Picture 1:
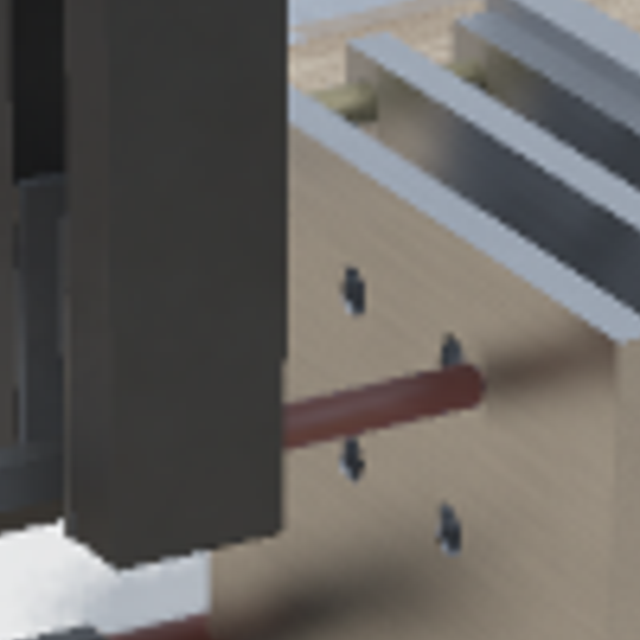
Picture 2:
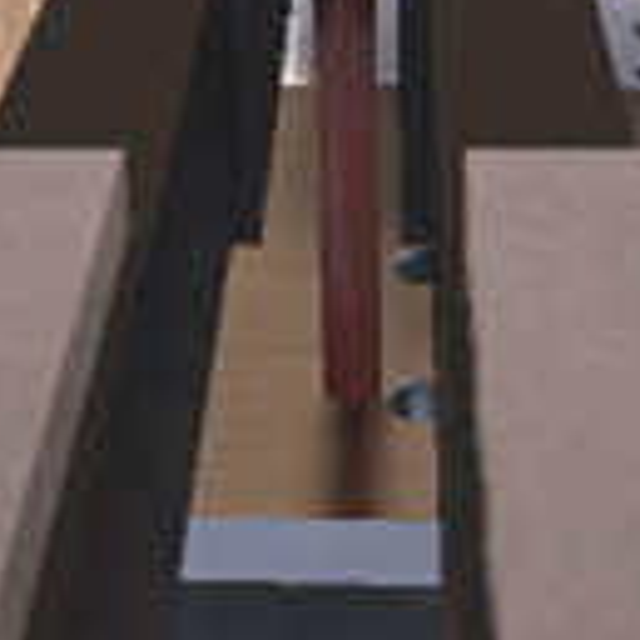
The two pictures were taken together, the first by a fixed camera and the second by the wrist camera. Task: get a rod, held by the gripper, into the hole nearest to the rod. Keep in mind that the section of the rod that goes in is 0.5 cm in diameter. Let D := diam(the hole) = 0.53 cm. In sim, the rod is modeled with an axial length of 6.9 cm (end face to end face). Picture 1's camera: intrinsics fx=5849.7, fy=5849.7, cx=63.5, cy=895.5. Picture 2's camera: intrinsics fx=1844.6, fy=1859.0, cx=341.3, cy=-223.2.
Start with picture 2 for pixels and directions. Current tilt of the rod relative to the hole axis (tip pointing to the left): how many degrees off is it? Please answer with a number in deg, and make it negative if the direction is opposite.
0
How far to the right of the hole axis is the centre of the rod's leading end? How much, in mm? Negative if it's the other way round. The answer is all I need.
-5.5
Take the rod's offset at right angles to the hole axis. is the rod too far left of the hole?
yes
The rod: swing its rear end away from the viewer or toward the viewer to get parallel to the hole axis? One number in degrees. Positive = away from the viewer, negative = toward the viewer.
0
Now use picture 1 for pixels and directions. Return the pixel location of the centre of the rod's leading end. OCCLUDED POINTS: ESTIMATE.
[477, 383]
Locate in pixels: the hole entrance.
[452, 360]
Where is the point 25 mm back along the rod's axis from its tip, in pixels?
[272, 430]
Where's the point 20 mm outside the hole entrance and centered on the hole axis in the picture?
[288, 398]
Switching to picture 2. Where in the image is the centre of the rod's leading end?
[352, 393]
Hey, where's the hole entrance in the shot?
[420, 399]
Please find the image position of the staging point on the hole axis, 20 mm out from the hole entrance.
[419, 177]
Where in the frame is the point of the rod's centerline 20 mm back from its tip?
[347, 172]
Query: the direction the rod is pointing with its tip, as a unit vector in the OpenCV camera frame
[0.02, 0.96, 0.29]
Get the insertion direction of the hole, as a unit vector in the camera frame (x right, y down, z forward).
[0.02, 0.96, 0.28]
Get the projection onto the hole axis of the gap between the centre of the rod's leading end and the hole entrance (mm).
0.2
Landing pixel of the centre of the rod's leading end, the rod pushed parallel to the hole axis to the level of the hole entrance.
[352, 395]
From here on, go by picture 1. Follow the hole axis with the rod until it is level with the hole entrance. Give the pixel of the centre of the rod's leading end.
[478, 382]
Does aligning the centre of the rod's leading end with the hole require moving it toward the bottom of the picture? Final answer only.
No
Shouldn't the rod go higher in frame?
Yes
